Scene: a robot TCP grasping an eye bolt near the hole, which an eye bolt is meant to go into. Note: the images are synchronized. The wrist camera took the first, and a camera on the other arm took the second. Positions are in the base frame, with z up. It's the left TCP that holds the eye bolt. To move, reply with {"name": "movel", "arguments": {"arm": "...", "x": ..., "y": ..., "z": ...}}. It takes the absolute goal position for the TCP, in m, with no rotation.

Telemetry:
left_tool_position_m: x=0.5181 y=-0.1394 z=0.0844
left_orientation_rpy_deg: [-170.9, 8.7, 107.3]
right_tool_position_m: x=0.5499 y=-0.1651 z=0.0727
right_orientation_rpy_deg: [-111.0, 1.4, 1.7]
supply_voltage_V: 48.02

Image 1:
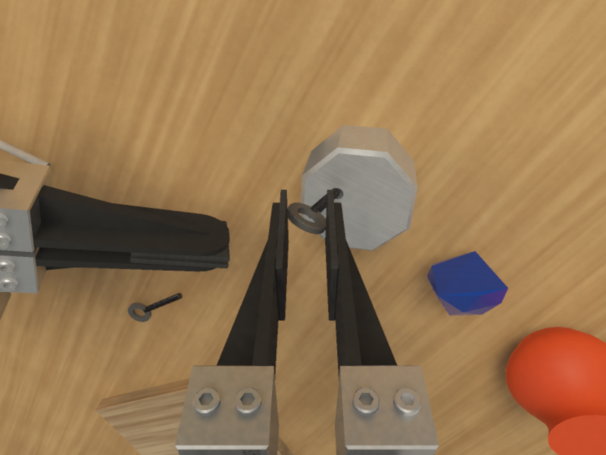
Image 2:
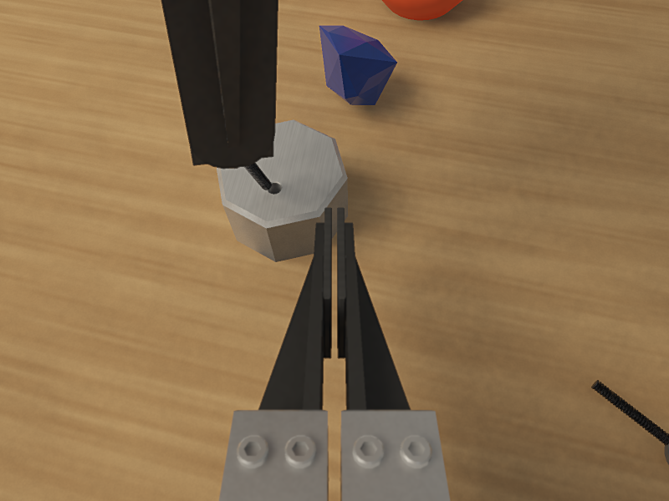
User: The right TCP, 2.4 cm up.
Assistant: {"name": "movel", "arguments": {"arm": "right", "x": 0.5499, "y": -0.1651, "z": 0.0967}}

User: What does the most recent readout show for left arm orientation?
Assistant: [-170.9, 8.7, 107.3]

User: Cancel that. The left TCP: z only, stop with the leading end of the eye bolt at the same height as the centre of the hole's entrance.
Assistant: {"name": "movel", "arguments": {"arm": "left", "x": 0.5181, "y": -0.1394, "z": 0.0813}}
